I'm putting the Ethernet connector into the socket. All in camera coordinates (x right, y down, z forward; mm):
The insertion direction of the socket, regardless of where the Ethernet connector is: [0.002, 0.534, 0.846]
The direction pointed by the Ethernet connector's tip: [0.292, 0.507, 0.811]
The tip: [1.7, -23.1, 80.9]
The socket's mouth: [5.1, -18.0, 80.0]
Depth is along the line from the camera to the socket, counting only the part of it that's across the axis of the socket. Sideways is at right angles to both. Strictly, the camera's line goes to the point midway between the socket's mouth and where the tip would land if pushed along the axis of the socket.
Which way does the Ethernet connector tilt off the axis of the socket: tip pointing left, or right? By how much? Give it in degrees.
right, 16.8°

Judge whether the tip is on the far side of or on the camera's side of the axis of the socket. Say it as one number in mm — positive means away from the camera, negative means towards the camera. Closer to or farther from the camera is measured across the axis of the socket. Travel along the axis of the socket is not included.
4.6

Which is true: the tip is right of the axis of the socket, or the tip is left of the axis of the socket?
left

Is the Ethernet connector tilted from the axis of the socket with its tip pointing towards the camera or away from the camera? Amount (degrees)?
away, 1.2°
